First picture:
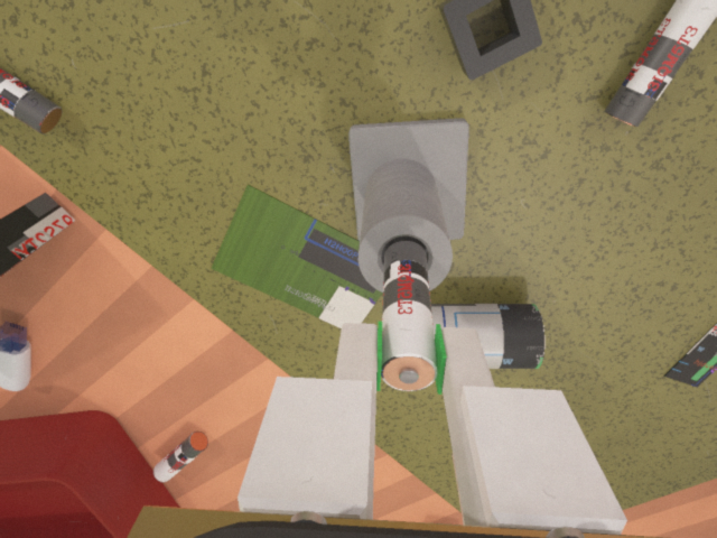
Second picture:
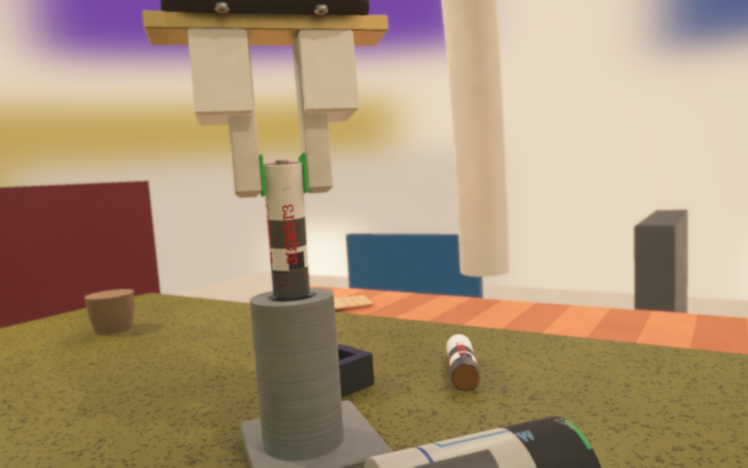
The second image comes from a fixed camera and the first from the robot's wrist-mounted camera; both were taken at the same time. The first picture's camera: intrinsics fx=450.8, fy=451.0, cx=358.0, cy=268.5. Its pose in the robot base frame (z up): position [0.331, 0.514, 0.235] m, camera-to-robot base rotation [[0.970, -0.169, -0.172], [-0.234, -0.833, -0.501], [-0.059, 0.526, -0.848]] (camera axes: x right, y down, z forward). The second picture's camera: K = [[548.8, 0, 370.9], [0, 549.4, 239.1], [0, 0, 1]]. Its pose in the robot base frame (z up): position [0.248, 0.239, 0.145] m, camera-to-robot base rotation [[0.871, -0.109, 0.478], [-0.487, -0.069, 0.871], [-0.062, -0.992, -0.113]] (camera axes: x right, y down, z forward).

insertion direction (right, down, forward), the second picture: [0.06, 0.99, 0.11]
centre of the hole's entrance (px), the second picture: (292, 296)
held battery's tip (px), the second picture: (291, 293)
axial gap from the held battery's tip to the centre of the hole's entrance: 0.8 mm
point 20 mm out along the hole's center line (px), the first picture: (406, 292)
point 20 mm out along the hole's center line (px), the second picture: (288, 244)
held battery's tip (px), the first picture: (405, 257)
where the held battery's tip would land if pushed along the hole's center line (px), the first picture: (405, 256)
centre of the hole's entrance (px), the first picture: (404, 258)
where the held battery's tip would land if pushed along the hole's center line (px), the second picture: (291, 295)
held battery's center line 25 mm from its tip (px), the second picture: (287, 230)
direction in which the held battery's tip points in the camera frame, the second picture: [0.04, 0.98, 0.21]
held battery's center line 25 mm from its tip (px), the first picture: (406, 307)

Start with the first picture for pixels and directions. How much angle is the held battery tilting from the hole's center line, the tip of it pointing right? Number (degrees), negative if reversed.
+1
